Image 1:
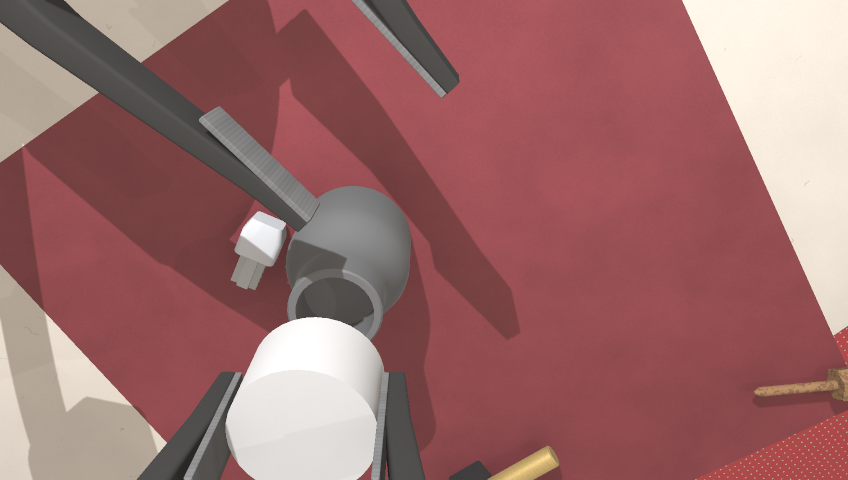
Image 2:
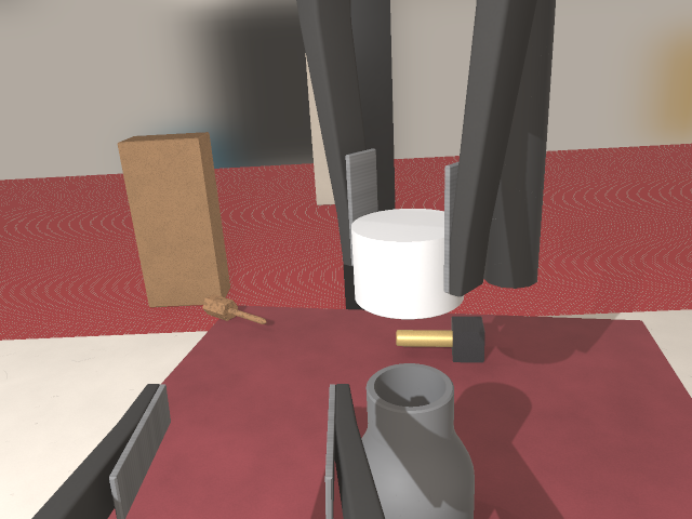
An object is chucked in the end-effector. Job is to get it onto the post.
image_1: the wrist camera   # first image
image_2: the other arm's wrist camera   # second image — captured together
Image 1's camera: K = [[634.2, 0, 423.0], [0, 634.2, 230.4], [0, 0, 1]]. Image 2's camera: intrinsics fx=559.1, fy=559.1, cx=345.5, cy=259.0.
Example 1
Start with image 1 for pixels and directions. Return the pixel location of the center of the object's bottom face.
[318, 375]
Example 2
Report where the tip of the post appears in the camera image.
[334, 313]
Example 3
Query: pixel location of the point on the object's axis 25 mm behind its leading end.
[303, 430]
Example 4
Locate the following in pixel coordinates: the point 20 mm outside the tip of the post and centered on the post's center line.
[326, 343]
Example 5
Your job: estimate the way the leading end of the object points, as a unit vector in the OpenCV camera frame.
[0.00, -0.35, 0.94]
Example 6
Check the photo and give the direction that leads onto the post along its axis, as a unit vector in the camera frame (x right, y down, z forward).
[0.00, -0.35, 0.94]
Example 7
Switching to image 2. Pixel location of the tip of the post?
[409, 385]
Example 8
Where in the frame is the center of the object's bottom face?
[408, 295]
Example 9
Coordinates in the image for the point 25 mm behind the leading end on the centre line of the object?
[407, 228]
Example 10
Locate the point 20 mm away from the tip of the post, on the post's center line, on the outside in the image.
[409, 338]
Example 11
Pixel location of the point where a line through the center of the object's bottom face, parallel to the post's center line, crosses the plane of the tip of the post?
[410, 384]
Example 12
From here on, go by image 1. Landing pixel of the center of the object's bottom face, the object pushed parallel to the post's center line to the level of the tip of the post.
[335, 314]
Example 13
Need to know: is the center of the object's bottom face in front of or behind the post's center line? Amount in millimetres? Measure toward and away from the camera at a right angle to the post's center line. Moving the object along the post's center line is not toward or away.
behind, 1 mm
